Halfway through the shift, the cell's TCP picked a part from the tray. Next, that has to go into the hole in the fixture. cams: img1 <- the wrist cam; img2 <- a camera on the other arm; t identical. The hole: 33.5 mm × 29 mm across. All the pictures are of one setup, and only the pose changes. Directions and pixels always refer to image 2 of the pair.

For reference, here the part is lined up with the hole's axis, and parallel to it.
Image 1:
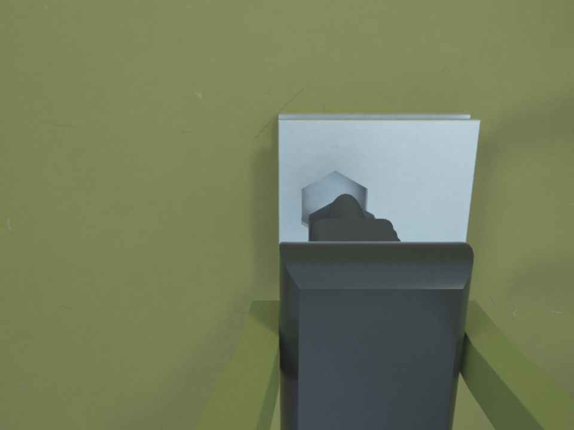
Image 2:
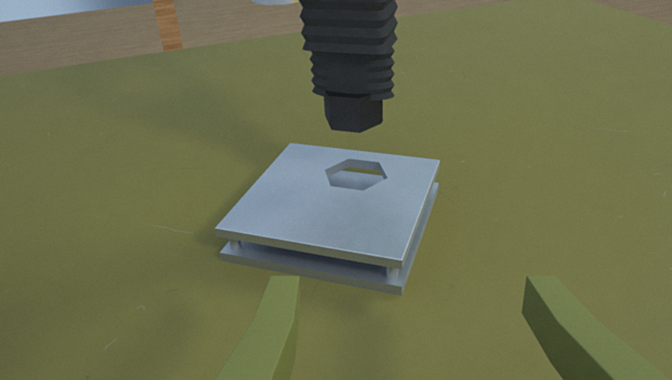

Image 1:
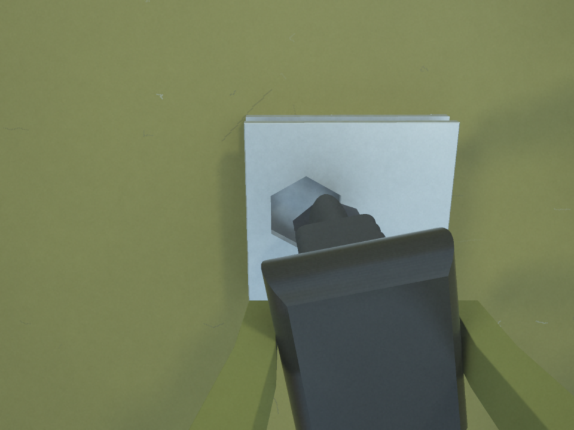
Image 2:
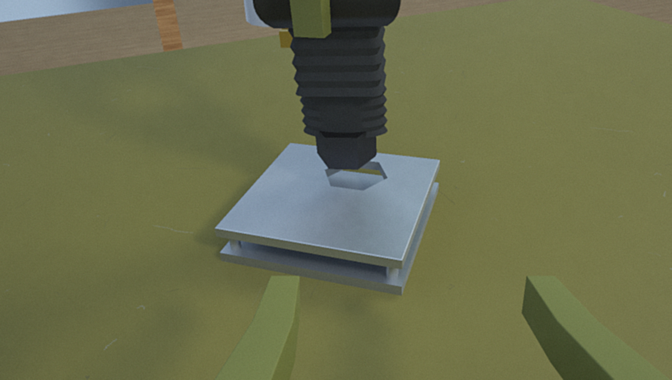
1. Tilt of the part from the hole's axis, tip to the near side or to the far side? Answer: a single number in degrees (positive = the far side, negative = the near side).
3
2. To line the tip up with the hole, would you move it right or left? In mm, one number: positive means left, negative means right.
-3.9

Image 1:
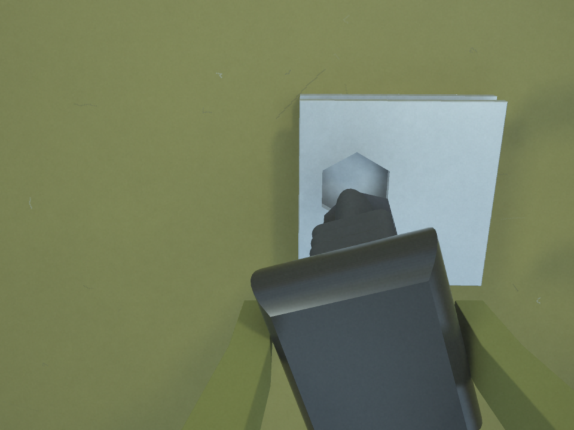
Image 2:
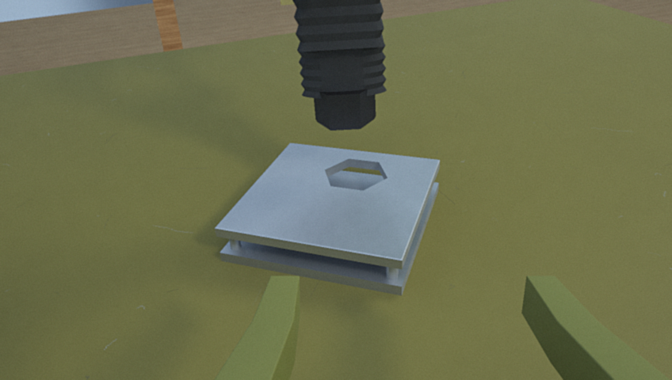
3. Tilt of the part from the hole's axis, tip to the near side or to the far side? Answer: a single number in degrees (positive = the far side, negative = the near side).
-4
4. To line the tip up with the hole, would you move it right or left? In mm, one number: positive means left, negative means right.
-3.7

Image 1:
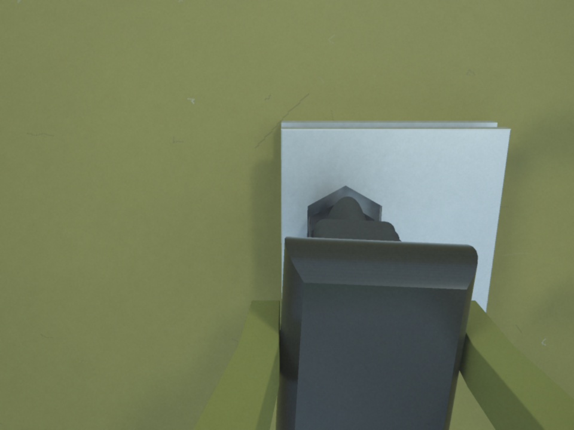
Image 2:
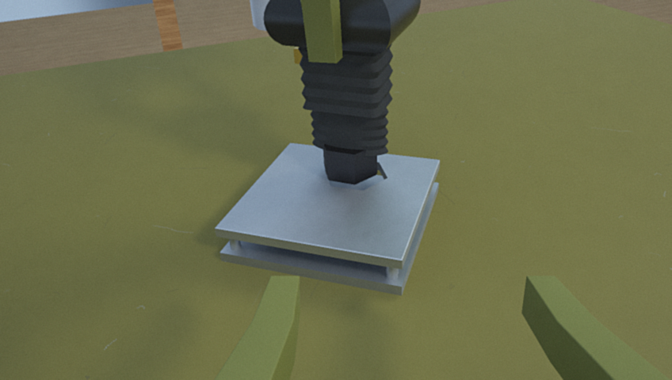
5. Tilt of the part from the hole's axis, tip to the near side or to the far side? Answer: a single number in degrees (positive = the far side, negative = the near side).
0
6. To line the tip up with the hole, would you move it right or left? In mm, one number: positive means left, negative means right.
-2.6
